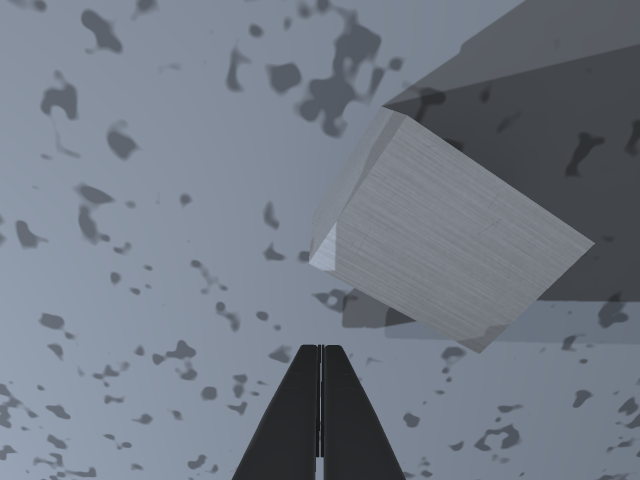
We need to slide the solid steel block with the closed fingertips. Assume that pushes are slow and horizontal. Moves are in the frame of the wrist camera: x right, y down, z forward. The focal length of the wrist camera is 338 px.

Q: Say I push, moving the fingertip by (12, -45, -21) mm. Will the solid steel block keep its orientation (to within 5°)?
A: No
